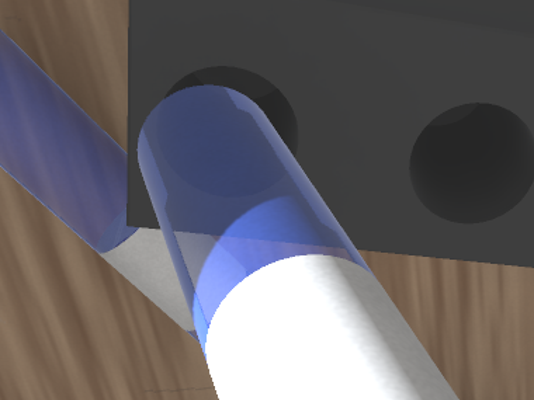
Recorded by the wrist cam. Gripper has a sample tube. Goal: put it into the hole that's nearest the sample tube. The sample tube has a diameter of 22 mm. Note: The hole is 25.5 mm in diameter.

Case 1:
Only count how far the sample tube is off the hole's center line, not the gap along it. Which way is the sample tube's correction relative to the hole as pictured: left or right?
Right

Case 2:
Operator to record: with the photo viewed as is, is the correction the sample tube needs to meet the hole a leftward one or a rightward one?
Rightward

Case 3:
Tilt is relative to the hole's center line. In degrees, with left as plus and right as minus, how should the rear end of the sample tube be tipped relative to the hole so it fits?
+14°

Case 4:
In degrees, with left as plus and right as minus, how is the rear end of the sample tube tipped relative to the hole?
-14°

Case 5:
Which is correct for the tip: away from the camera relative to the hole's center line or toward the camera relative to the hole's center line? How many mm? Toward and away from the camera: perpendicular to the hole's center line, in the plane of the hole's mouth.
5.0 mm toward

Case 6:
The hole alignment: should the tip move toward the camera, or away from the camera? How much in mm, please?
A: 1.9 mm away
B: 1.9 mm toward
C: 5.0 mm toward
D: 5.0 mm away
D

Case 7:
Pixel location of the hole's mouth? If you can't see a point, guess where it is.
x=228, y=134

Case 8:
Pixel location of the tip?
x=207, y=149

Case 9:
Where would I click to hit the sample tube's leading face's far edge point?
x=200, y=204

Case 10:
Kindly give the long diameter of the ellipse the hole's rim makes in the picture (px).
144

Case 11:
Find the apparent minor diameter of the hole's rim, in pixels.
128

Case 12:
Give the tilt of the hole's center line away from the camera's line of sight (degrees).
23

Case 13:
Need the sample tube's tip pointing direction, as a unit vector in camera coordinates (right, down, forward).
[-0.39, -0.53, 0.75]

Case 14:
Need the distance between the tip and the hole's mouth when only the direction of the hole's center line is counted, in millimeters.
19.7

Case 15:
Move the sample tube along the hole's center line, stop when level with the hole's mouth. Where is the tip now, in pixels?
x=214, y=105
